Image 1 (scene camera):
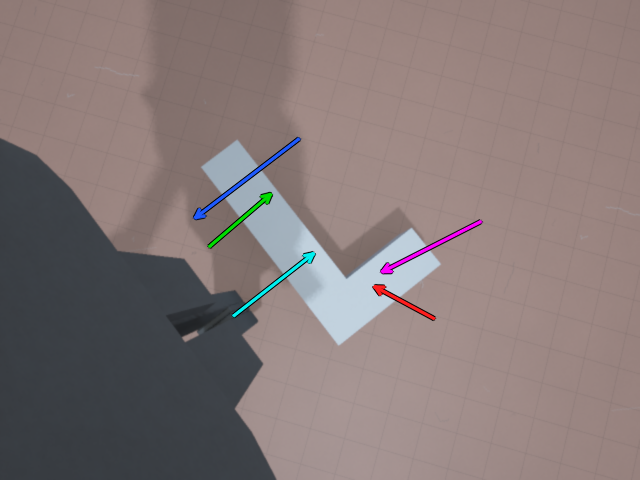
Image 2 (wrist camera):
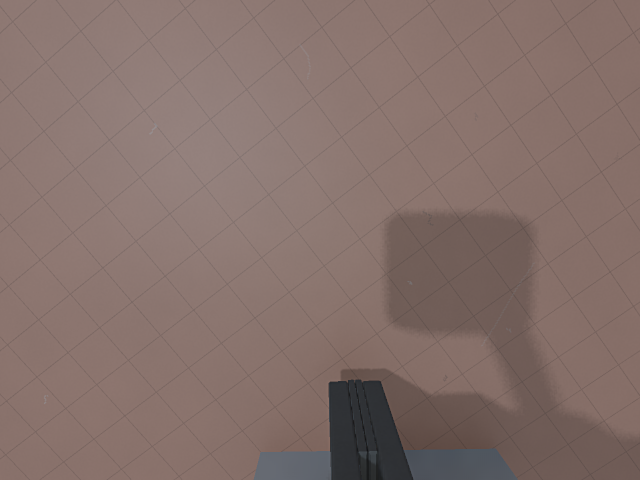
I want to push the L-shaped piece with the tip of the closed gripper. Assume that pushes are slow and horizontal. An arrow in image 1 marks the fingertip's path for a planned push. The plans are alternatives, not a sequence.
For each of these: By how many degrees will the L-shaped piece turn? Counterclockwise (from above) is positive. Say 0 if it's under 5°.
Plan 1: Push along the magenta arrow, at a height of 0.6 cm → -12
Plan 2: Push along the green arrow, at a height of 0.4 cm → -24
